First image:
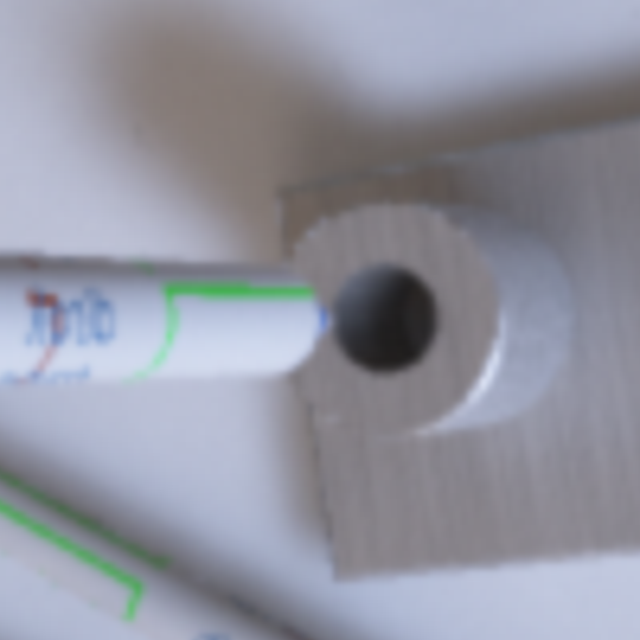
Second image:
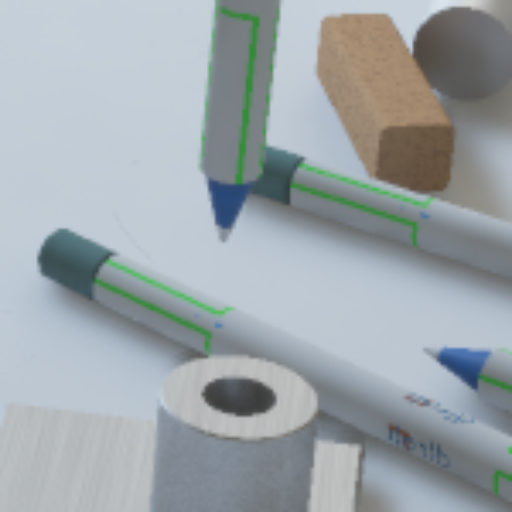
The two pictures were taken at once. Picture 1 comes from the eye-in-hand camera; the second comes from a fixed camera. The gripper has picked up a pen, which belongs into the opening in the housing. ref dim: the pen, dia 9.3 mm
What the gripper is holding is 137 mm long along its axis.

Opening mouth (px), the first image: [384, 318]
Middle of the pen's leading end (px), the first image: [326, 319]
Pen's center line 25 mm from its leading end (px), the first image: [202, 319]
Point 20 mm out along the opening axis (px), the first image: [306, 321]
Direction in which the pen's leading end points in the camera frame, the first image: [0.59, 0.00, 0.81]
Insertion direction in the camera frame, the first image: [0.58, -0.01, 0.82]
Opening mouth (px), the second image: [239, 396]
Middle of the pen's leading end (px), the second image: [223, 241]
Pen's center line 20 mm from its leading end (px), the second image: [235, 123]
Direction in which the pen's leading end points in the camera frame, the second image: [-0.02, 0.87, 0.49]
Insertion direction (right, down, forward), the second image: [-0.01, 0.88, 0.47]
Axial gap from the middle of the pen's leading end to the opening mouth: 26.1 mm
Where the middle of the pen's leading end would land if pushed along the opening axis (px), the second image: [209, 391]
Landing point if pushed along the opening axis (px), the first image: [427, 316]

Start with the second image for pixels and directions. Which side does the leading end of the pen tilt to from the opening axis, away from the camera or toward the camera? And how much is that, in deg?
Away, 1 deg

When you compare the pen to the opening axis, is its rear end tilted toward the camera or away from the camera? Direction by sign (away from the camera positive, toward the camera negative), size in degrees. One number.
-1

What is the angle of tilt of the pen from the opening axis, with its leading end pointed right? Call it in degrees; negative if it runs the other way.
-1

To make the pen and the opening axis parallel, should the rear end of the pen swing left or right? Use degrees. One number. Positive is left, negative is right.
1

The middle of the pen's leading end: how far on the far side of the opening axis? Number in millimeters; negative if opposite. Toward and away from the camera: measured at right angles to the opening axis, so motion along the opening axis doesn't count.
0.6
